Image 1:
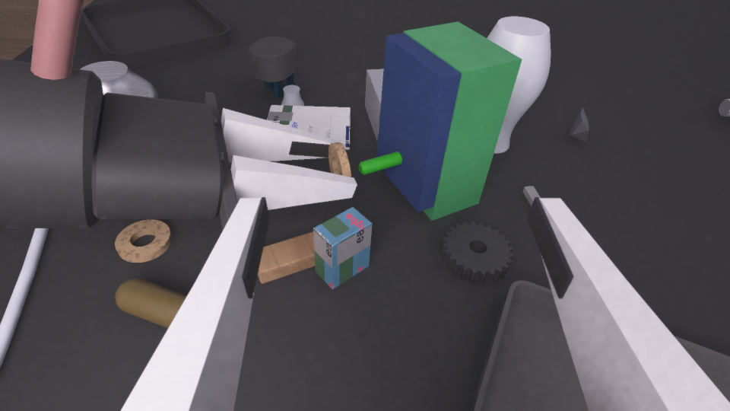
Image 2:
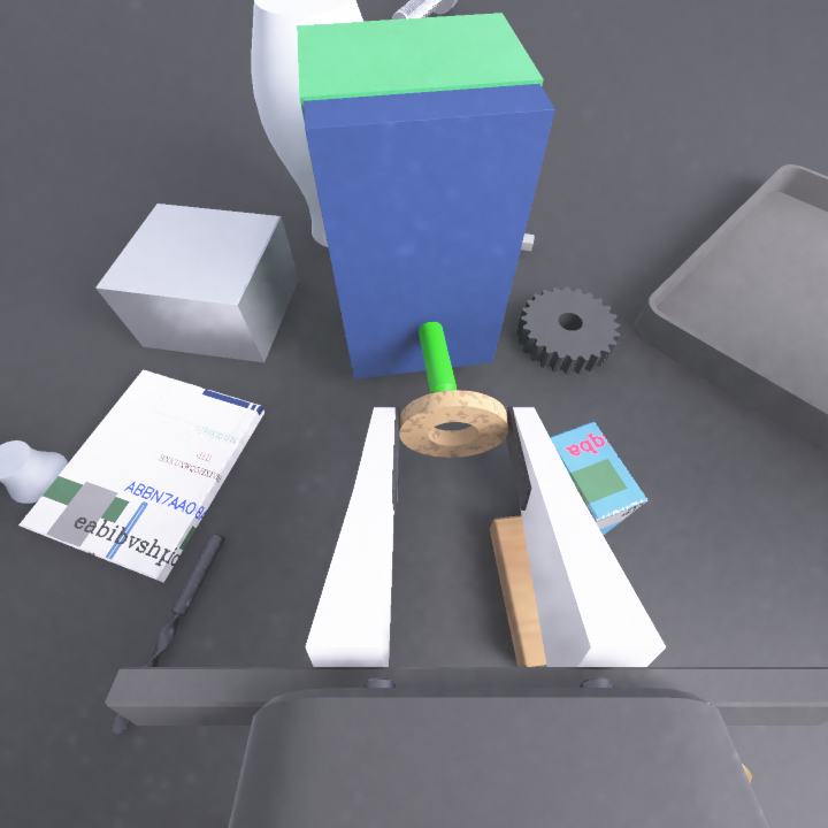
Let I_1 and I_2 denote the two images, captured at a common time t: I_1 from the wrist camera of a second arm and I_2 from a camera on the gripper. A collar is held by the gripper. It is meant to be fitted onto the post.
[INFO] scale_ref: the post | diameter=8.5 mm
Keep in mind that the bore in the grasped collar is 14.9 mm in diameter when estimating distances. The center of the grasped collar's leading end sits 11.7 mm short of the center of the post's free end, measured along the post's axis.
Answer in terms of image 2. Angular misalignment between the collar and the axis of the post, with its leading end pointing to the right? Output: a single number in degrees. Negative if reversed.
8
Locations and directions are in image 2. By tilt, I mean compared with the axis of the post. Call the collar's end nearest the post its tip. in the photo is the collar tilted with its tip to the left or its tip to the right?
right
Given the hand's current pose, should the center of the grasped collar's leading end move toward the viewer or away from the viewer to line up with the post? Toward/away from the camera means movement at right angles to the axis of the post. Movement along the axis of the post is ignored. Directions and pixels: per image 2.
away
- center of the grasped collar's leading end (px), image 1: (343, 167)
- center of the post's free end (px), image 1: (360, 169)
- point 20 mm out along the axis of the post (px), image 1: (331, 177)
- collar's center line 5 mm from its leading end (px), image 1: (335, 169)
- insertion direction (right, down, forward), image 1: [0.89, -0.29, 0.36]
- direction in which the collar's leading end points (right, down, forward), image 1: [0.94, -0.20, 0.26]
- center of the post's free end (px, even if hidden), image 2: (444, 395)
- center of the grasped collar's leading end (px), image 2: (452, 419)
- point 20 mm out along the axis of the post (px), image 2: (456, 450)
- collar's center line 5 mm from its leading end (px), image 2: (453, 433)
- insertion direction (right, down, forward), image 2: [-0.15, -0.85, 0.51]
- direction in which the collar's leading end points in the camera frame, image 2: [0.00, -0.86, 0.51]
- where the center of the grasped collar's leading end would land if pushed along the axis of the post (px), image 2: (445, 387)
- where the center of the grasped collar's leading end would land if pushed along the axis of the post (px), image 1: (360, 162)
